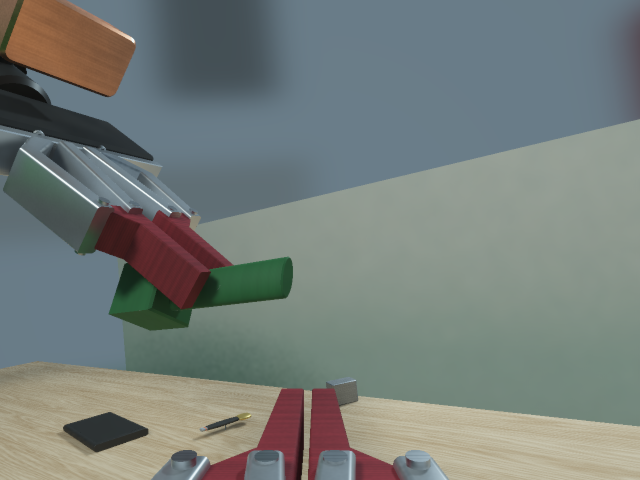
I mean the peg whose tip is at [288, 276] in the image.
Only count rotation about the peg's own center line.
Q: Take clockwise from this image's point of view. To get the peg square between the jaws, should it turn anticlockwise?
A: Yes
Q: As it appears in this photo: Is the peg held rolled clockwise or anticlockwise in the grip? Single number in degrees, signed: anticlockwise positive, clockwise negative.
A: -27
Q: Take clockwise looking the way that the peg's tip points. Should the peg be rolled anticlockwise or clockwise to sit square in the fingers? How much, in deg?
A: Clockwise, 27°
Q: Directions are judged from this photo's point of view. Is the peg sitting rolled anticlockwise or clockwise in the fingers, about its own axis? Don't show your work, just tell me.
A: Clockwise
